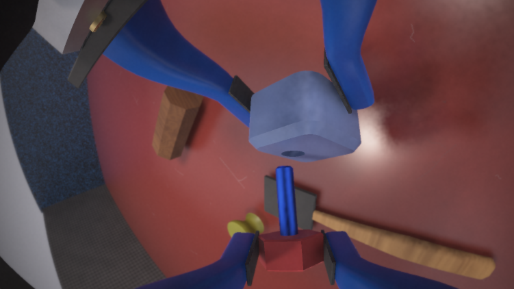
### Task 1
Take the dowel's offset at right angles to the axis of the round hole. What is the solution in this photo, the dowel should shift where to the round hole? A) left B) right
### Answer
B

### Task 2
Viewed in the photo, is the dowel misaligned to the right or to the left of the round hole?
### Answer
Left

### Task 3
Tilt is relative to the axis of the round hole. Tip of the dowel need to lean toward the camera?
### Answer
No

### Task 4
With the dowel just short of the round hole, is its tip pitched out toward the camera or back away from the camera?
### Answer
Out toward the camera

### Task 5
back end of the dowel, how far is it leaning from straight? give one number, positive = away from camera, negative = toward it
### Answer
+4°

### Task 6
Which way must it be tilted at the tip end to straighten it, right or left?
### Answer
right

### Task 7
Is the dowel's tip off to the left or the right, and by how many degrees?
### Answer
The left, 4°

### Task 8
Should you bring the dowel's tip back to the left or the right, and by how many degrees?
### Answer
The right, 4°
